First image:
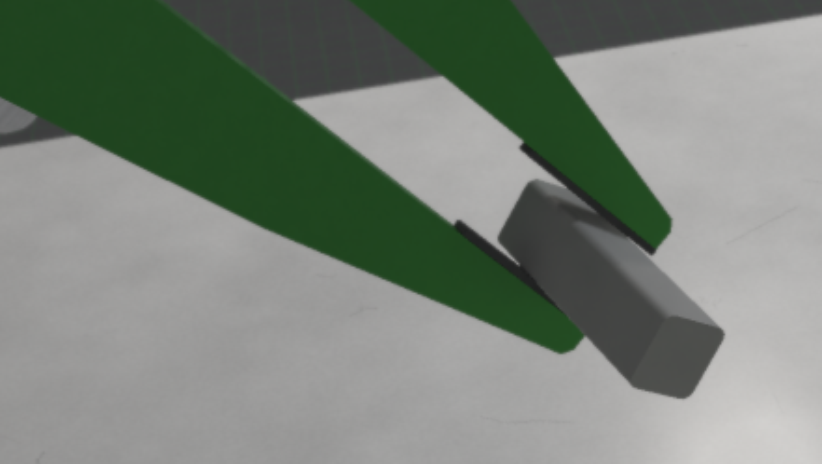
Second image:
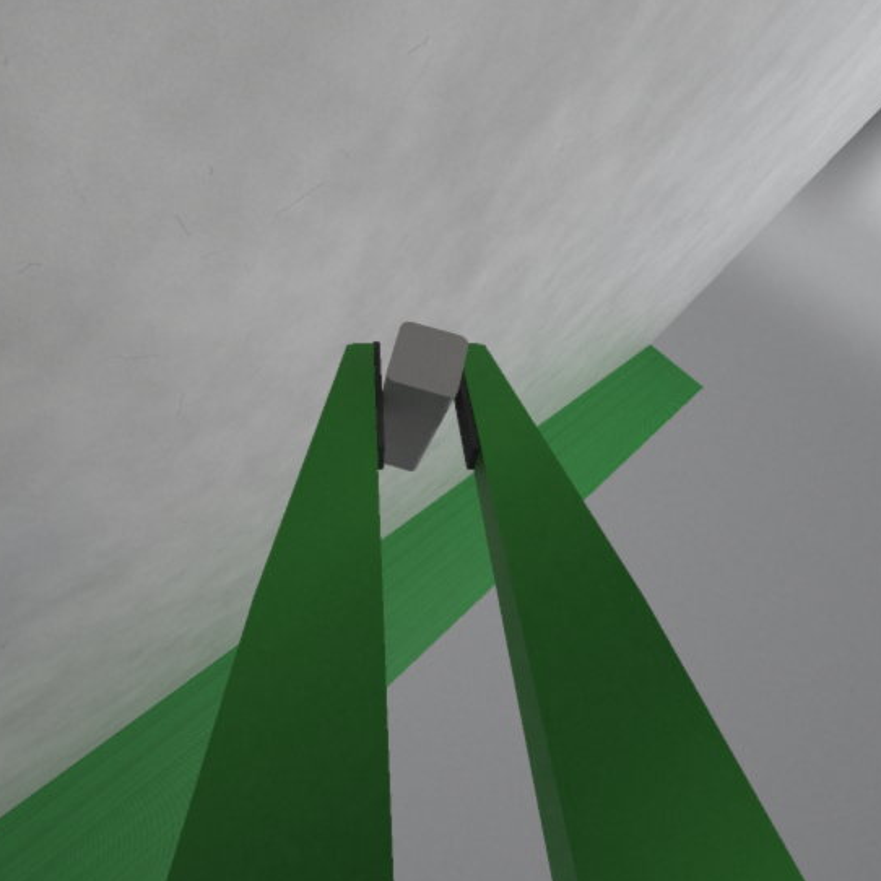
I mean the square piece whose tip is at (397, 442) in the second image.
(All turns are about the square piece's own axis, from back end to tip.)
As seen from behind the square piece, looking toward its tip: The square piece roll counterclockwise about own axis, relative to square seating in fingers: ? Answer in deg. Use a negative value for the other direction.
-16
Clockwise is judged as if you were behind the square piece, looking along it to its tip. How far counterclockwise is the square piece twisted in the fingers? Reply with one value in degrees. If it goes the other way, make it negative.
-16
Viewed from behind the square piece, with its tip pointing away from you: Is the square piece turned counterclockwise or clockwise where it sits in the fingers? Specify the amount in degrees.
clockwise, 16 degrees
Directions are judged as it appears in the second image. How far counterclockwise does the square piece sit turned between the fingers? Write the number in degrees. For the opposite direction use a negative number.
-16
